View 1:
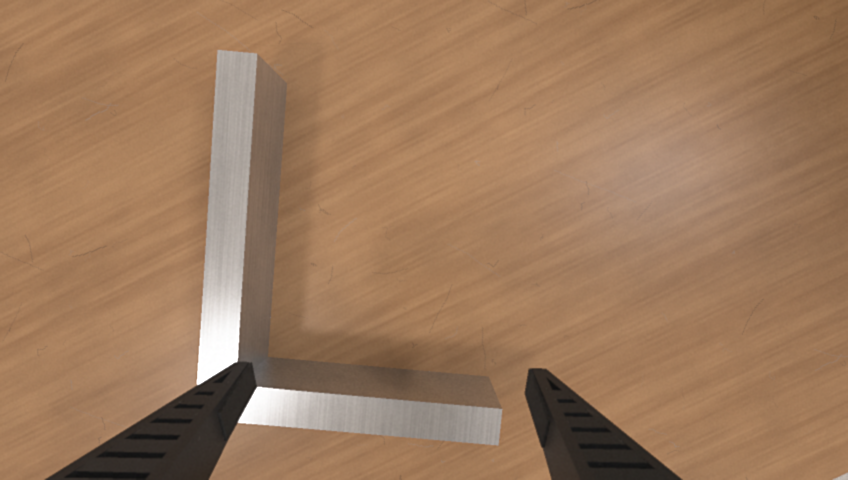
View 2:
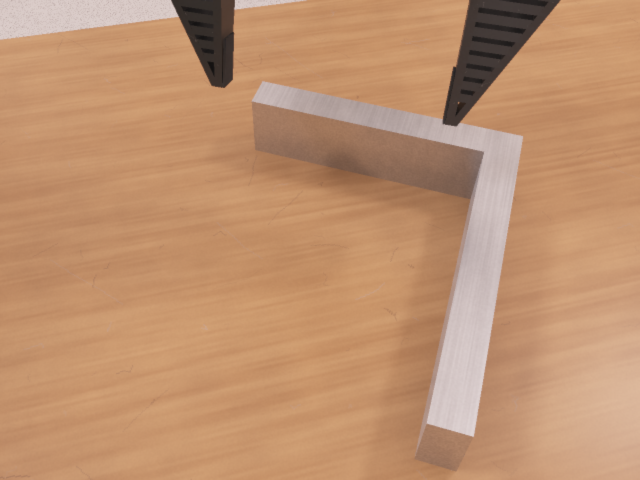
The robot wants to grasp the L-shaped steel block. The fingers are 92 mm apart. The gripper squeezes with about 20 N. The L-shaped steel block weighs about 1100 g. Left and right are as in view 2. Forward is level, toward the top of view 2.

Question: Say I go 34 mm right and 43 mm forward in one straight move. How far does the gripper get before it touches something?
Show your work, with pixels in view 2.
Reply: Path of the gripper's tip: (333, 101) to (405, 41)
Height above the table: 63 mm to 63 mm
Nothing is in the way.
Answer: All the way
